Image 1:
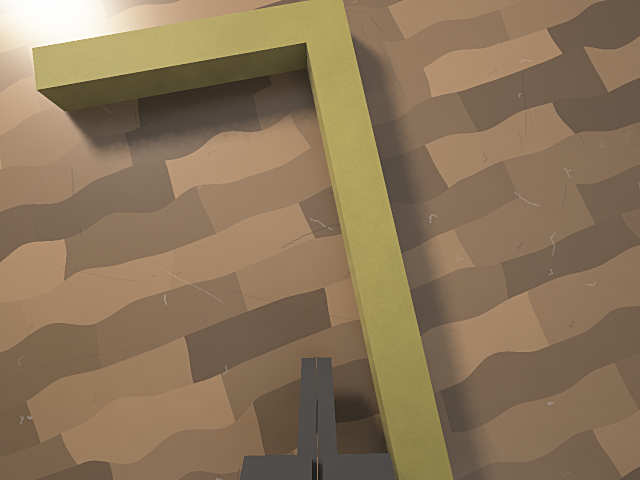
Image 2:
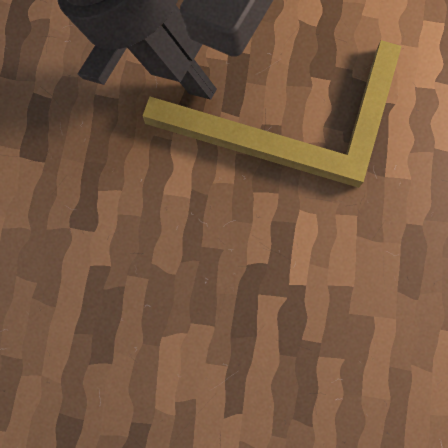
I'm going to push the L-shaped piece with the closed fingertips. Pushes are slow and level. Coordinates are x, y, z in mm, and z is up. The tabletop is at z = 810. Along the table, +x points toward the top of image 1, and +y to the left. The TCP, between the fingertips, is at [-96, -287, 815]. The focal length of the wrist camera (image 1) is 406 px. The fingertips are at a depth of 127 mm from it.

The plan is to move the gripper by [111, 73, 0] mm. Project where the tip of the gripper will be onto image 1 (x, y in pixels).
[108, 55]

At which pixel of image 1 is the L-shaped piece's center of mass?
[295, 163]

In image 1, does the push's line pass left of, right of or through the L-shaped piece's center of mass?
Left of it

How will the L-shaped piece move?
It slides, and turns clockwise by about 10° (seen from above).
